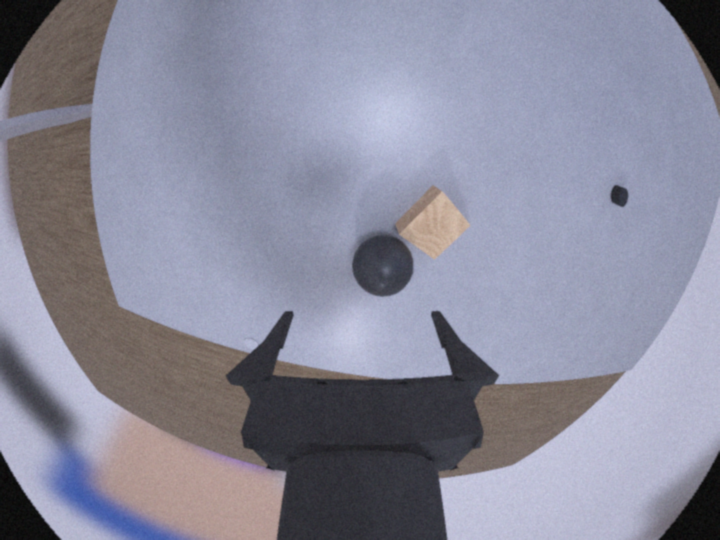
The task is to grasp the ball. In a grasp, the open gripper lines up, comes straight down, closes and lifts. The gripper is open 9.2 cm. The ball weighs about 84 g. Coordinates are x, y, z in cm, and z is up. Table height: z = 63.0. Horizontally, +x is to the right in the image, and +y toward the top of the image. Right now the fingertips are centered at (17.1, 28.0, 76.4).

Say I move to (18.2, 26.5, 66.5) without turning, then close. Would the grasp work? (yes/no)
yes
